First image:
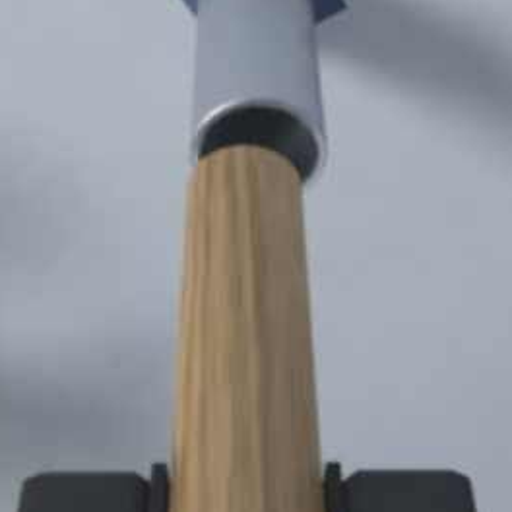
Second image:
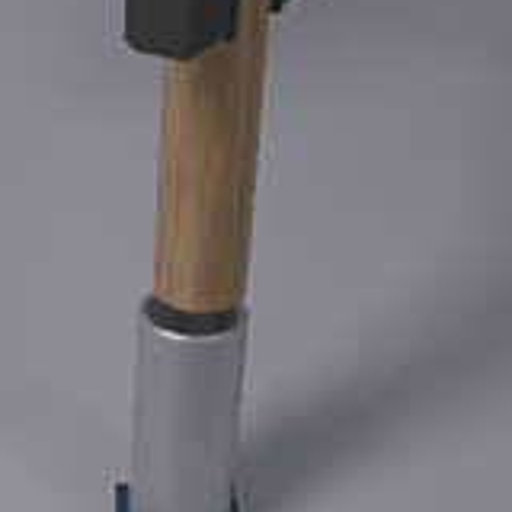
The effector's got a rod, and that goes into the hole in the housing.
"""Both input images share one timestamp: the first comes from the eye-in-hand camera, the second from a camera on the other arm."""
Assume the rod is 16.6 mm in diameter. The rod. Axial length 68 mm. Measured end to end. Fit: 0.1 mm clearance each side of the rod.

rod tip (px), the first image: (244, 192)
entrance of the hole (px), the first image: (258, 155)
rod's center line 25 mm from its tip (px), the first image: (245, 318)
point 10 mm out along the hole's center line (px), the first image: (259, 199)
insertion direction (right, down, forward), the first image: [0.00, -0.67, 0.74]
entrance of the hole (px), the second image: (193, 309)
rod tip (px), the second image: (199, 288)
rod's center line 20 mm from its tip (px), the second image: (206, 185)
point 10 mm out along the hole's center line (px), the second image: (196, 260)
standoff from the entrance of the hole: 6.0 mm
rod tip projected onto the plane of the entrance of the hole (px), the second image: (197, 317)
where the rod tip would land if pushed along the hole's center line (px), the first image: (244, 166)
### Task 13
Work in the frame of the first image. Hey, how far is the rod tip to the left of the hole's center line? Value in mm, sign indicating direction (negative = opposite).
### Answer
2.2
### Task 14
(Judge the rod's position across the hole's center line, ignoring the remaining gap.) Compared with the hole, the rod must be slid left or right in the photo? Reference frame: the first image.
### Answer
Right
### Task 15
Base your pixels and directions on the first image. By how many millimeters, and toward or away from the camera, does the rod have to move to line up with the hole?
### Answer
1.9 mm toward the camera.
